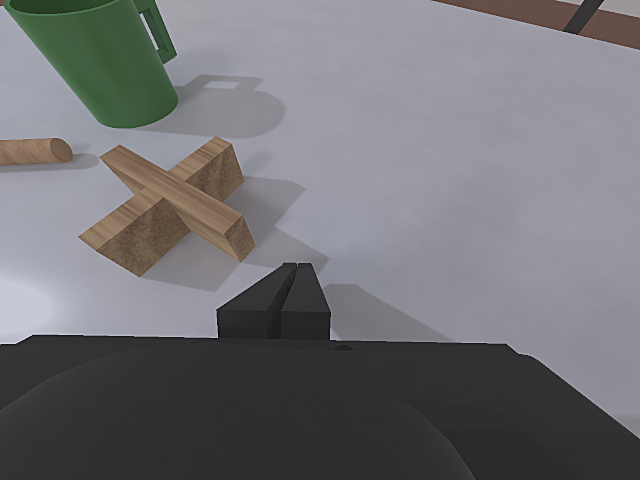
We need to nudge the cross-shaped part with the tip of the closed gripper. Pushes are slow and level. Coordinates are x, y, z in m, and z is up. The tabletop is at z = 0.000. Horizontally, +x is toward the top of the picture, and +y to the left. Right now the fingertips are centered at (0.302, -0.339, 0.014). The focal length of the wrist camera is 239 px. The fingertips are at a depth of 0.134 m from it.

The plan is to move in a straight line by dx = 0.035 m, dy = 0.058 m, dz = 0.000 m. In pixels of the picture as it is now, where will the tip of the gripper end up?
(208, 223)

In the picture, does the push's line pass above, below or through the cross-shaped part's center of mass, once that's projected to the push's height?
Through it

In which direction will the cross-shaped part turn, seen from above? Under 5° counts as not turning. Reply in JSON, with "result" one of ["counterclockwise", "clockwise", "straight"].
{"result": "straight"}

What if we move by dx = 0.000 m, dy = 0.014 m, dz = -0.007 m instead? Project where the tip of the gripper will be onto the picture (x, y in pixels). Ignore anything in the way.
(274, 280)
